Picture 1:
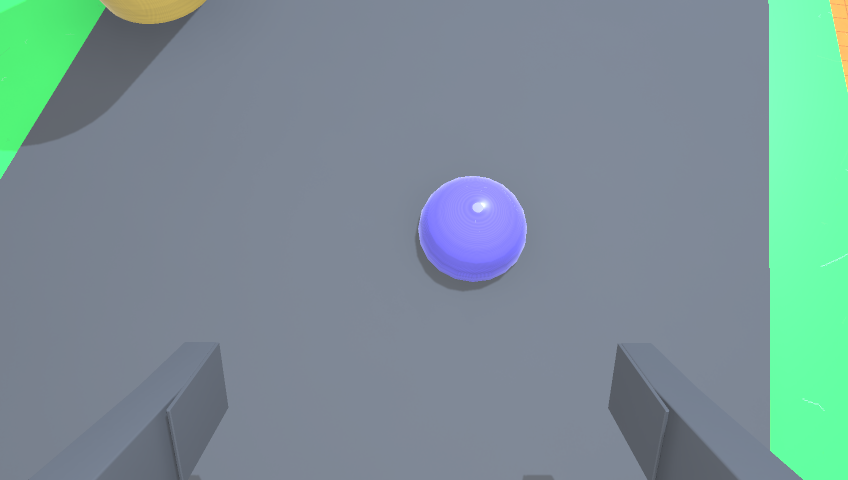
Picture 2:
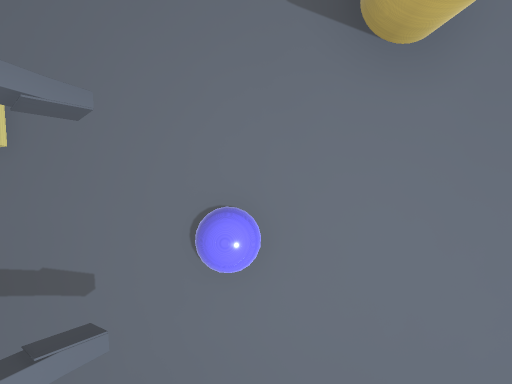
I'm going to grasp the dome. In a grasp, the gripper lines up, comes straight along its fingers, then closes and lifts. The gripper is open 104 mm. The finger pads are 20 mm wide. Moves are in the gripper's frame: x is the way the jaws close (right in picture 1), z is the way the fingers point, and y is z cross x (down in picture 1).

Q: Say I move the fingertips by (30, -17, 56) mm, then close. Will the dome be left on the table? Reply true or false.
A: true

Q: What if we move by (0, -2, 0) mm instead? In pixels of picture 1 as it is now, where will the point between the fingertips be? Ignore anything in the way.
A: (419, 368)
